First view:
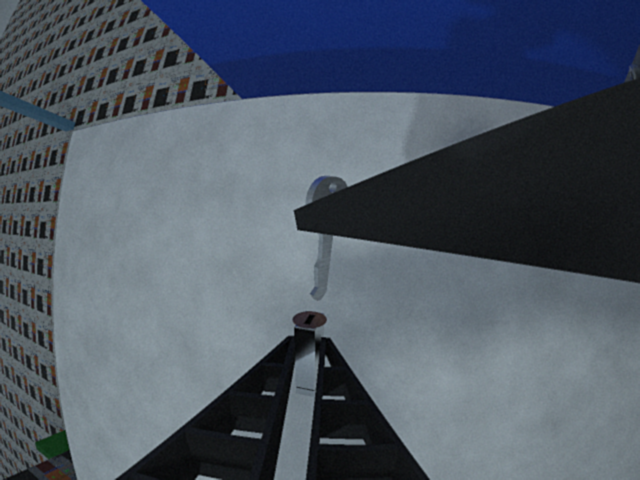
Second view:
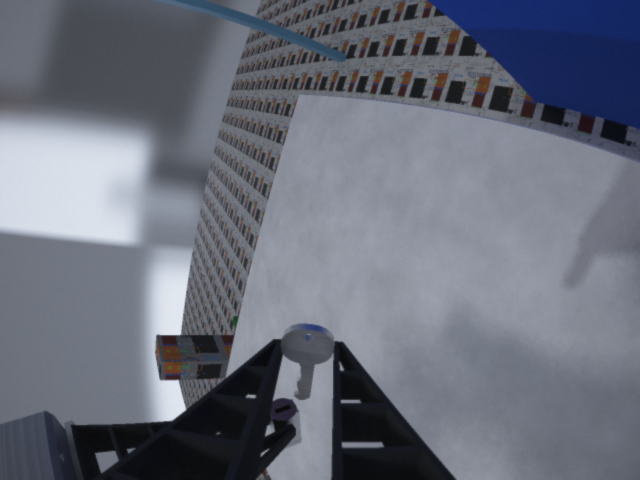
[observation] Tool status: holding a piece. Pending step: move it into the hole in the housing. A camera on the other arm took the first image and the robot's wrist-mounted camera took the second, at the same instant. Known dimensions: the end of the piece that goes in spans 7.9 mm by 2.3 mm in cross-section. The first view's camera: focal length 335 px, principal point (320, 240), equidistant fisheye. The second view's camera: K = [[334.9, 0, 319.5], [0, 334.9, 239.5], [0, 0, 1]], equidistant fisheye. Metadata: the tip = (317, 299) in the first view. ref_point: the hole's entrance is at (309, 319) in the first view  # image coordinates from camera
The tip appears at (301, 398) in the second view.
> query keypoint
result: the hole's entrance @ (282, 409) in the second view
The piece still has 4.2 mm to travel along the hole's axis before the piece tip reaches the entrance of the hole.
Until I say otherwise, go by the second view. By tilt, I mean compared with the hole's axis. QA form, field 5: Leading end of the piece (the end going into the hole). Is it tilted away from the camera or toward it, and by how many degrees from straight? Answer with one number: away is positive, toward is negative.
3.2°

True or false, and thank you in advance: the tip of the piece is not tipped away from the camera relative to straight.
False
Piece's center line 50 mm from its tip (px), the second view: (309, 329)

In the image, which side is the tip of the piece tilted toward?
Left

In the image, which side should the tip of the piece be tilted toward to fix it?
Right

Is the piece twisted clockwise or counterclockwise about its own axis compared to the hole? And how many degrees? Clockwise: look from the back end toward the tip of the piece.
Clockwise, 29.0°

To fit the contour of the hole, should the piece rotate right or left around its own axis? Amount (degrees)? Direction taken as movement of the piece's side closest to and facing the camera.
Right, 29.0°
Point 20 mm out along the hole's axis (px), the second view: (279, 385)

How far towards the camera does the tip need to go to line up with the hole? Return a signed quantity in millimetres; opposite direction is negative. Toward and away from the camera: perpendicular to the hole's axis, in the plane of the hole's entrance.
3.0

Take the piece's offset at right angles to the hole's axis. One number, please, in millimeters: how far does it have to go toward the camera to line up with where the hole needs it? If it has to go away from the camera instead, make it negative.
+3.0 mm
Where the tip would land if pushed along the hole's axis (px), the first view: (317, 308)
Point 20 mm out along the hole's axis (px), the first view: (309, 273)
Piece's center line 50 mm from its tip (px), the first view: (330, 179)
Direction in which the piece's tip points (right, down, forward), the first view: [-0.10, 0.96, 0.24]
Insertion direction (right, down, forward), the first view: [-0.01, 0.96, 0.28]
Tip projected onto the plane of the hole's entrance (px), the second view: (301, 402)
